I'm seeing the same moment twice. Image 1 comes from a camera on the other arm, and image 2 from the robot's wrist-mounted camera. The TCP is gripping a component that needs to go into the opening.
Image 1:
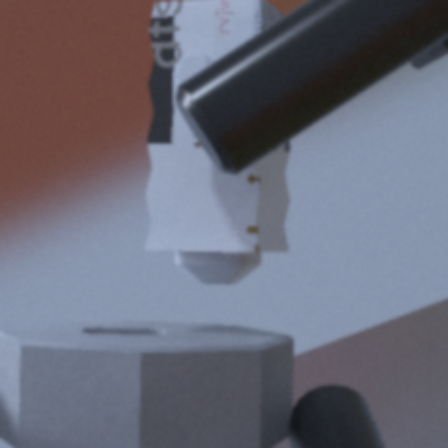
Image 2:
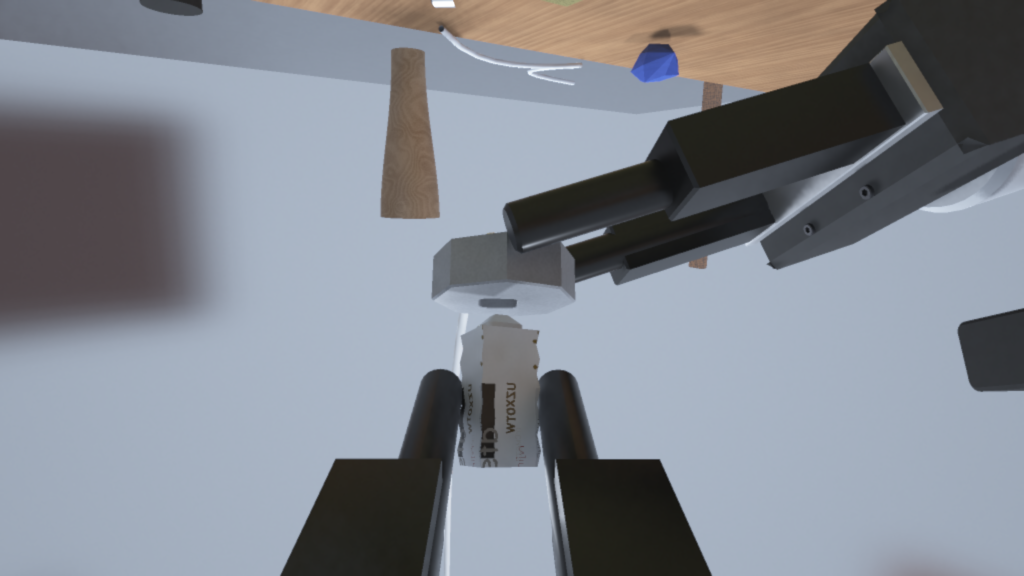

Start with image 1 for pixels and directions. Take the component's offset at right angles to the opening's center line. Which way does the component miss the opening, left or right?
right
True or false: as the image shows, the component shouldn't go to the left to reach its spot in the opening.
False
